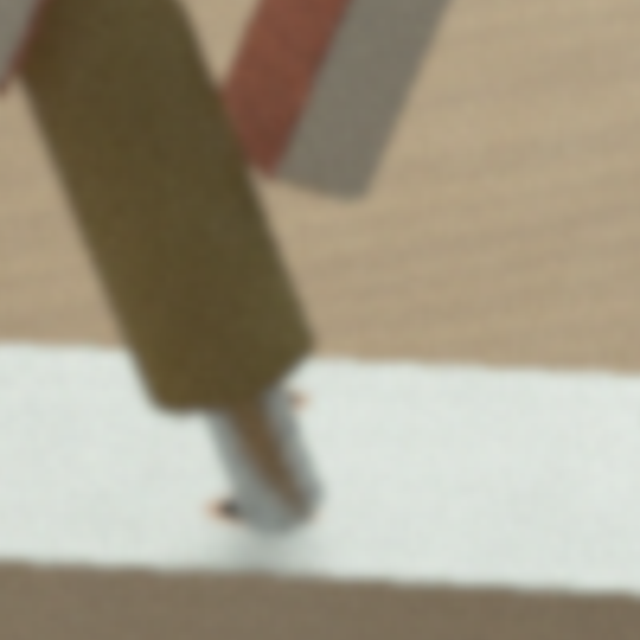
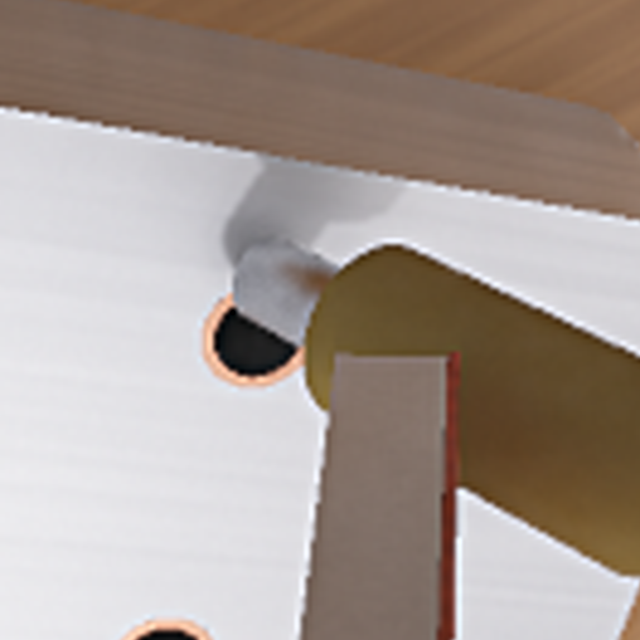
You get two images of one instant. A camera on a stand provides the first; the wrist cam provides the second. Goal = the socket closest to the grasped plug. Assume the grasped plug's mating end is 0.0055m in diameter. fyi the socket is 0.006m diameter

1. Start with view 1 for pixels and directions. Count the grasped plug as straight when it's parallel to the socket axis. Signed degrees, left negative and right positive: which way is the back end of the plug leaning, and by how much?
-22°
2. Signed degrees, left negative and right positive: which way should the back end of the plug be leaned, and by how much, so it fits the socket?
+22°
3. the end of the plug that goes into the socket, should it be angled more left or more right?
left
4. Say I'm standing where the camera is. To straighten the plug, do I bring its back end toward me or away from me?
Away
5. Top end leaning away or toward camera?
toward
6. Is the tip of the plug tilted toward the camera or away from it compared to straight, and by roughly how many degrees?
Away from the camera, 11°
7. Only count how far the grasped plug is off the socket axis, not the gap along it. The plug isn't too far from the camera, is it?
No, it isn't.
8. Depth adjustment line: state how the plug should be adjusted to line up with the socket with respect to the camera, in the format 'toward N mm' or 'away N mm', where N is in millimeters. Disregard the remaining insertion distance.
away 4.7 mm
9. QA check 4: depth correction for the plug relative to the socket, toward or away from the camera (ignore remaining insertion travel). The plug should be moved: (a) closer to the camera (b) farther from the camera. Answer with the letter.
b
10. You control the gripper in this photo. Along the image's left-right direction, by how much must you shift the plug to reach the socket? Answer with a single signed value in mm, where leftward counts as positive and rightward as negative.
+1.8 mm
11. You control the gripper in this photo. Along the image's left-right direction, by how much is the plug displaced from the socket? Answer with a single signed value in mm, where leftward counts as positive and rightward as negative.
-1.8 mm
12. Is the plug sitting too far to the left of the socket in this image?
No
